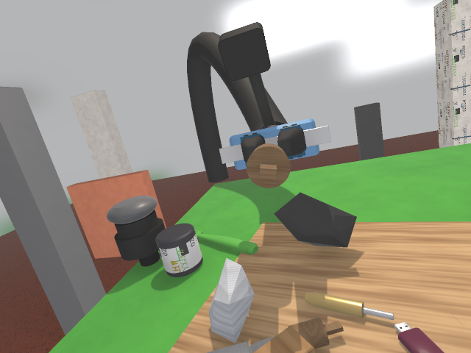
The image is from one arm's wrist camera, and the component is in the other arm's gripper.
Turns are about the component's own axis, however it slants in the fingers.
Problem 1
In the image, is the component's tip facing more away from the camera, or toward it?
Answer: Toward
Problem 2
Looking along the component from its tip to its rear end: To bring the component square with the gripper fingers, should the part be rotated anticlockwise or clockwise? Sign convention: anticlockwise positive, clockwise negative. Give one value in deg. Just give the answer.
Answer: 15
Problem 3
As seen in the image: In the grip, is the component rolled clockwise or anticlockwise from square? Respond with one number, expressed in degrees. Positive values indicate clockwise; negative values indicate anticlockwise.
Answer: 15
